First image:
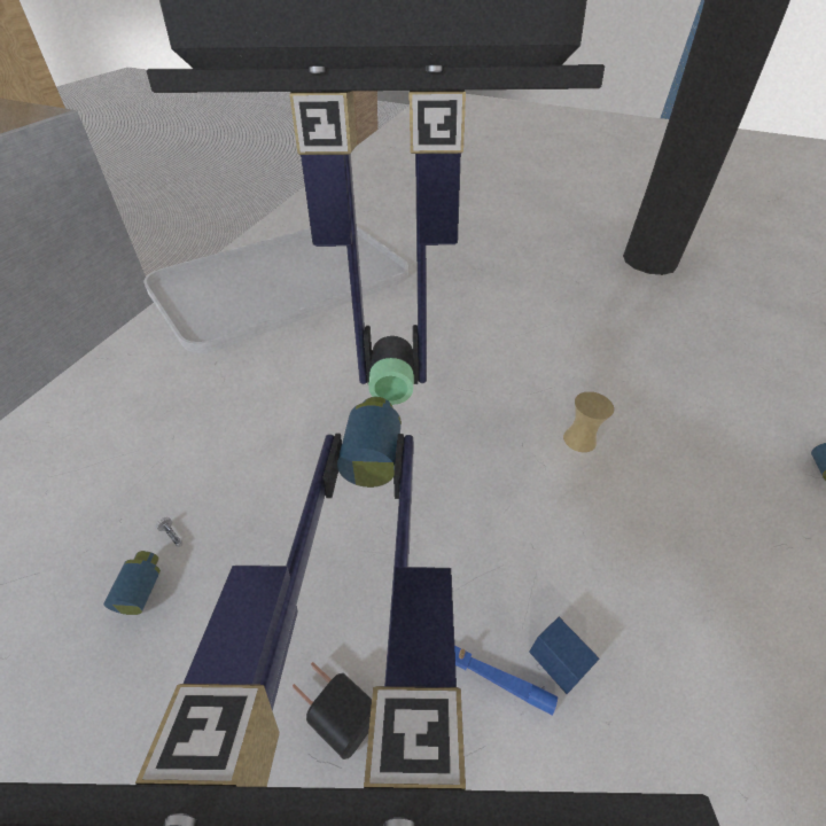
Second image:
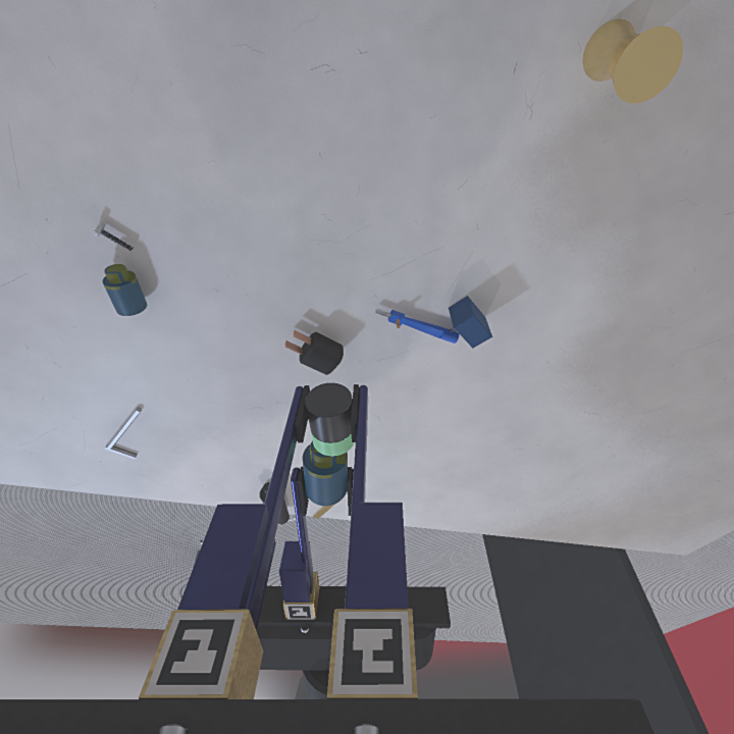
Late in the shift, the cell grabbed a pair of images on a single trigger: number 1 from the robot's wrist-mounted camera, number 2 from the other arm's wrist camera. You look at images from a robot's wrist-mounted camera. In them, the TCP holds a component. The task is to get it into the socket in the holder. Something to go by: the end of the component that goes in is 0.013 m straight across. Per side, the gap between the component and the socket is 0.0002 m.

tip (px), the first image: (377, 408)
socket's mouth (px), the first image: (391, 388)
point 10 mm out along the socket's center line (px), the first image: (390, 405)
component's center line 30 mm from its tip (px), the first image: (366, 466)
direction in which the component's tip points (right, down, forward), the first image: [0.05, -0.66, 0.75]
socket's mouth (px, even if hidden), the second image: (334, 438)
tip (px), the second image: (324, 445)
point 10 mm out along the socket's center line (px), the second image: (336, 452)
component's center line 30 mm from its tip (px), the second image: (326, 485)
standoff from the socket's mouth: 9 mm
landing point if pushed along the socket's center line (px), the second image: (322, 433)
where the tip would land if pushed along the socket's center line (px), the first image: (378, 393)

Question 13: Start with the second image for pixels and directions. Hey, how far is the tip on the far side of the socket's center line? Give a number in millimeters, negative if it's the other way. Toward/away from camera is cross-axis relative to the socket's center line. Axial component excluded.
4

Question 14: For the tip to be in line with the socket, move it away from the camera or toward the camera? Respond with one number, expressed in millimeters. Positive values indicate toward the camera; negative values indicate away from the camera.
4

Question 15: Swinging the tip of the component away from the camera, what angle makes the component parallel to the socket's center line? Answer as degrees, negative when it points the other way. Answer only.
-1

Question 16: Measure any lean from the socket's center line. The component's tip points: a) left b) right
b

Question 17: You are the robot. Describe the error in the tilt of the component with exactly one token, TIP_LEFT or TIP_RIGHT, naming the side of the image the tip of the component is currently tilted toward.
TIP_RIGHT

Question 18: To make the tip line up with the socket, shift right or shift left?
right

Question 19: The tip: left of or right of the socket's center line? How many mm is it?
left, 5 mm

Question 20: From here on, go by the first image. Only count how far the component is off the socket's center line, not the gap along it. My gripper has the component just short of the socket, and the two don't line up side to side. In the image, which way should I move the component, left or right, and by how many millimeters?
Right, 5 mm
